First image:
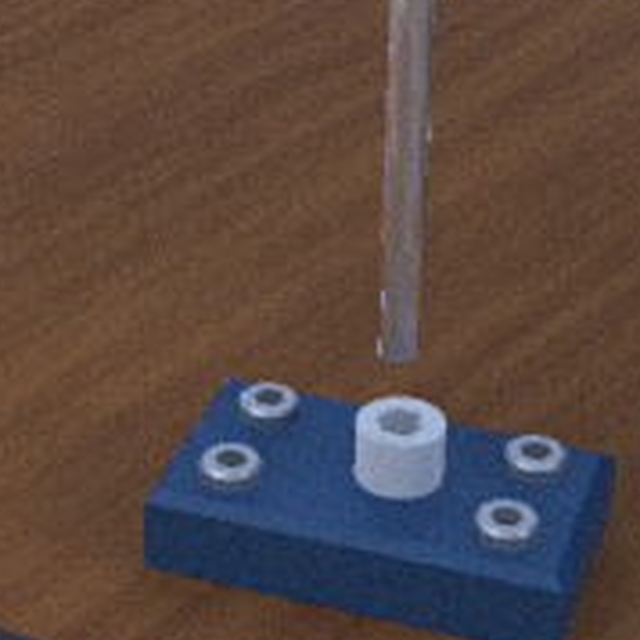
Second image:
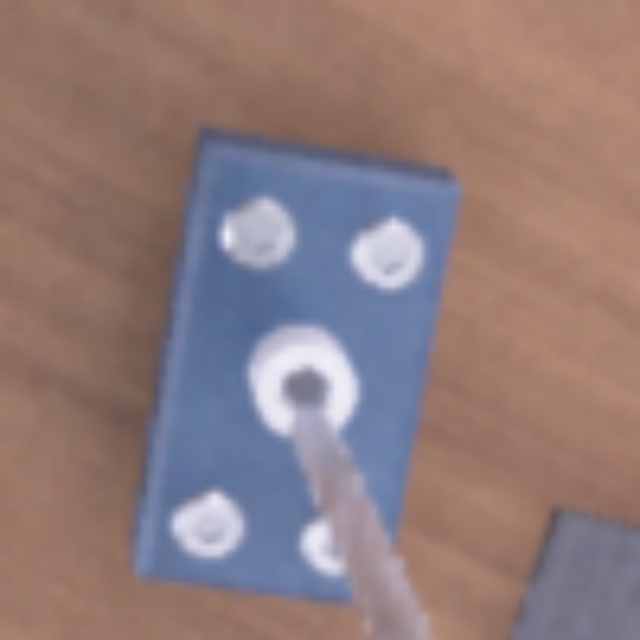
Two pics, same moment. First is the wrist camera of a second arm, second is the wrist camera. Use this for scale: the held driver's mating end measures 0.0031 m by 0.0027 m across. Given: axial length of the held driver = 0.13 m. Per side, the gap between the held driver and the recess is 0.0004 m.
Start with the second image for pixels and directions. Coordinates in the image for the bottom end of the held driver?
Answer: [310, 425]
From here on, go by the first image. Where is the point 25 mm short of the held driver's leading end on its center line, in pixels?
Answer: [410, 61]
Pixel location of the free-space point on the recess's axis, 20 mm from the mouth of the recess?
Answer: [412, 194]
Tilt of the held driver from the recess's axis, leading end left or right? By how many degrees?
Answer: 0°
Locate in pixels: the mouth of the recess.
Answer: [401, 421]
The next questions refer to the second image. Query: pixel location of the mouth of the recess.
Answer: [306, 391]
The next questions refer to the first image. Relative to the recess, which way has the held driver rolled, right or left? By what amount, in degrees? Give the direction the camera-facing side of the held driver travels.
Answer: Can't tell exactly from this view: probably between 21° left and 12° right. A closer look or another angle would help.
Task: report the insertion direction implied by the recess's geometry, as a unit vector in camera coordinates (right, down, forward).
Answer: [-0.02, 0.89, 0.46]
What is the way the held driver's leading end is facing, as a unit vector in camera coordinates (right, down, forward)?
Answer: [-0.01, 0.88, 0.47]
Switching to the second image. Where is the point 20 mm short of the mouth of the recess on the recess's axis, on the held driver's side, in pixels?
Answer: [343, 488]
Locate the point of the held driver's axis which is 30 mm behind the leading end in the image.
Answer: [382, 593]
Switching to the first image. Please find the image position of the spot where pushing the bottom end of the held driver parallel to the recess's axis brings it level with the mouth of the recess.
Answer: [394, 418]
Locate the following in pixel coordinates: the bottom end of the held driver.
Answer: [397, 355]
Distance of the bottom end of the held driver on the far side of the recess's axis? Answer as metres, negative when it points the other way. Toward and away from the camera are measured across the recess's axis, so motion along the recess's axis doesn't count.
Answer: 0.0004
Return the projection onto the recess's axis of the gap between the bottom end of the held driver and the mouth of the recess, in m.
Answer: 0.0058 m
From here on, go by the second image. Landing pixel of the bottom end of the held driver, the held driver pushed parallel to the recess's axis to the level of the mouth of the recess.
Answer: [301, 399]
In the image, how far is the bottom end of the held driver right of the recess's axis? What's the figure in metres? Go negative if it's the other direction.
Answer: -0.0005
